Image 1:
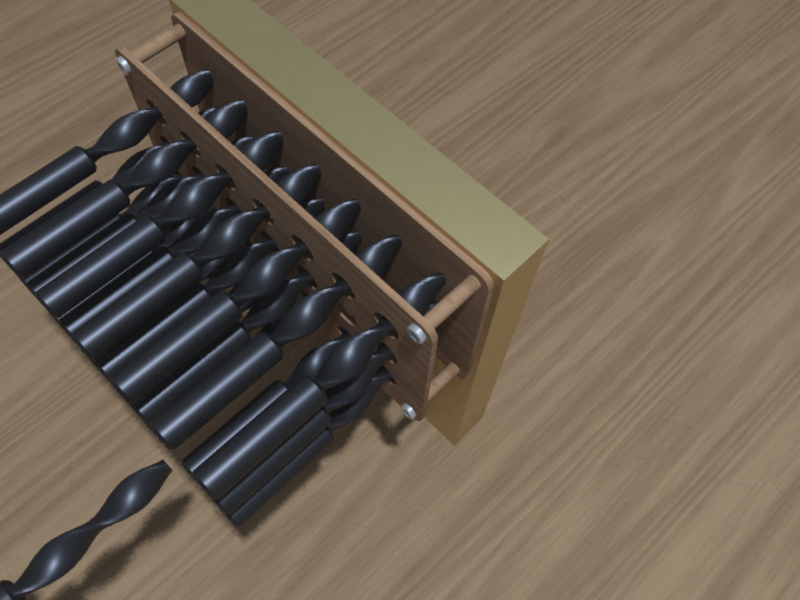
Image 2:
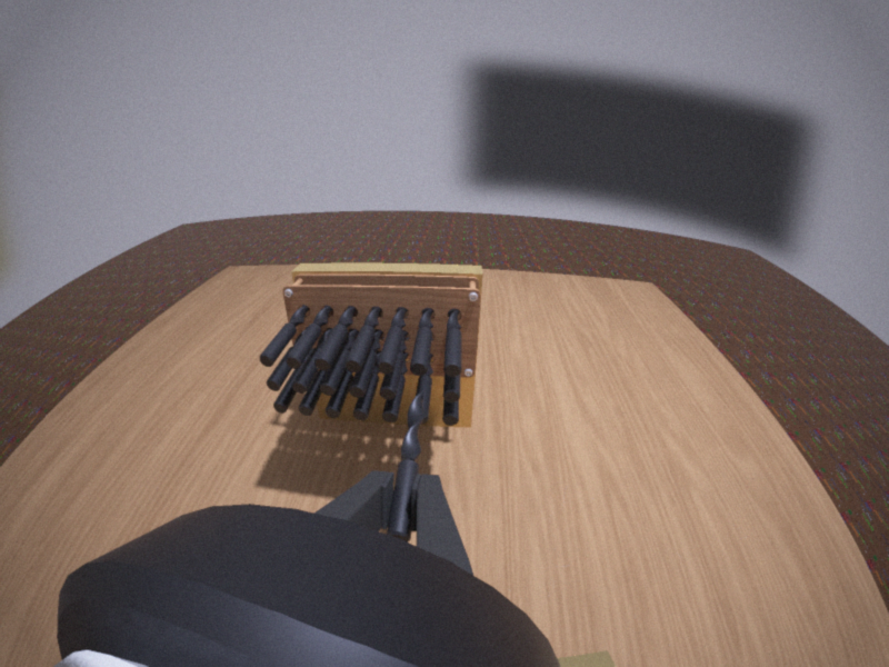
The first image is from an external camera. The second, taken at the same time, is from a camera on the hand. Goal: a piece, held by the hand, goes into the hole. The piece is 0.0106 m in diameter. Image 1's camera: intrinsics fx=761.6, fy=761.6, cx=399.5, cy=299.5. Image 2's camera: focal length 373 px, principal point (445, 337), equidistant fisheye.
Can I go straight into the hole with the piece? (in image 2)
Yes. It's lined up and straight, so guide it straight in.
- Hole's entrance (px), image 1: (345, 313)
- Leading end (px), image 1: (167, 464)
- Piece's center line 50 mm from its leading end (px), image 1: (24, 585)
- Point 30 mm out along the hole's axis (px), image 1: (278, 370)
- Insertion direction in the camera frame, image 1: [0.71, -0.62, 0.34]
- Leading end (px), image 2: (419, 398)
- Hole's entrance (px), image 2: (428, 337)
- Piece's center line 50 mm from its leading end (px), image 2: (409, 461)
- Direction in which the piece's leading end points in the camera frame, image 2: [0.04, -0.50, 0.87]
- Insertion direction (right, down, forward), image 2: [0.04, -0.50, 0.87]
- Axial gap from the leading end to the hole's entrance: 74.5 mm
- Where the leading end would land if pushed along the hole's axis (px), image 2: (428, 337)
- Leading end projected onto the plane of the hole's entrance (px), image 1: (345, 313)
